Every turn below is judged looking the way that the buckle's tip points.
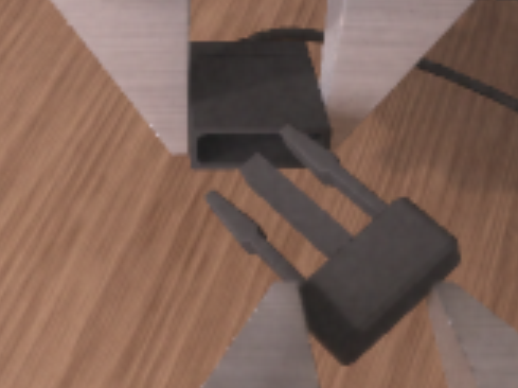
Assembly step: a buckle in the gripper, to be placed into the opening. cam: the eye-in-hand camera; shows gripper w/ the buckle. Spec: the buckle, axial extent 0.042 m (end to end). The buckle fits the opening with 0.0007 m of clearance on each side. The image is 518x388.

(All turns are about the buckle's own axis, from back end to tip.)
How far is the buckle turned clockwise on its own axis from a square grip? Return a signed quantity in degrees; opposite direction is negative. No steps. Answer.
-27.3
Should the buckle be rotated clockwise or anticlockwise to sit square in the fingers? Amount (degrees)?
27.3 degrees clockwise
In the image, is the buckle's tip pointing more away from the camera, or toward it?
away
